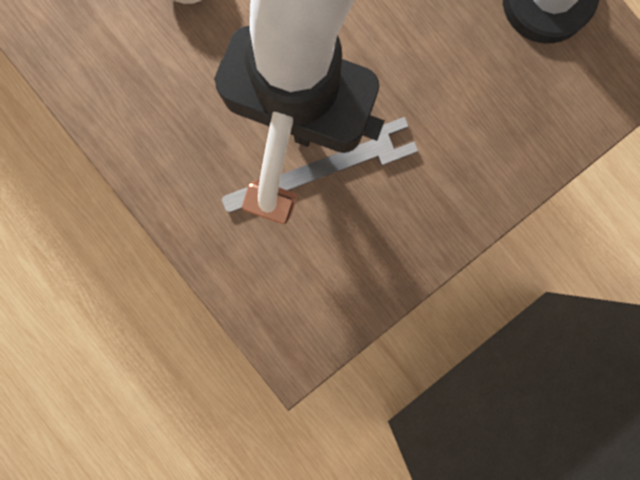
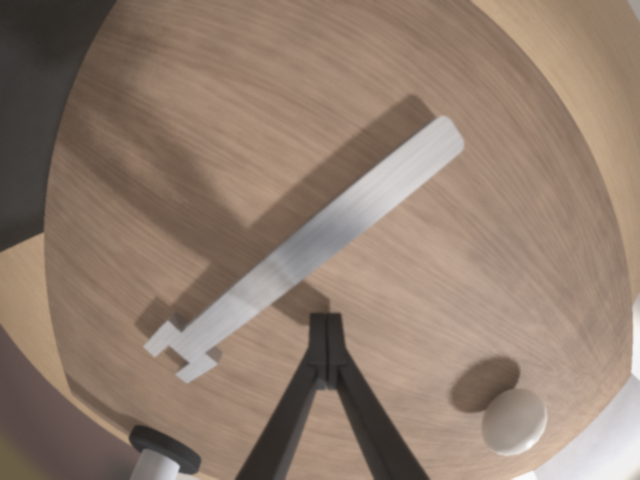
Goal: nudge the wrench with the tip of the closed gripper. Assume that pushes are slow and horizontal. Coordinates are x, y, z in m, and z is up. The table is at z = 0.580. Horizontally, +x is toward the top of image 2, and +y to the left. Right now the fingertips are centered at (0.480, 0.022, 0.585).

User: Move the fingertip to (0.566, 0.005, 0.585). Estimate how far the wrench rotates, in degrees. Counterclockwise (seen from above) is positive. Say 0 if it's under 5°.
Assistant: 16

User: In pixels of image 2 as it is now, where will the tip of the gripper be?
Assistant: (371, 130)

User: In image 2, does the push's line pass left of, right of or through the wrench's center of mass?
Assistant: Right of it

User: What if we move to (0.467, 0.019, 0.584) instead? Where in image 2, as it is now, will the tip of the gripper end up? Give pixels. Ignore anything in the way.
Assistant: (331, 344)

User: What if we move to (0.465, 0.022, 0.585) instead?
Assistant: (324, 348)
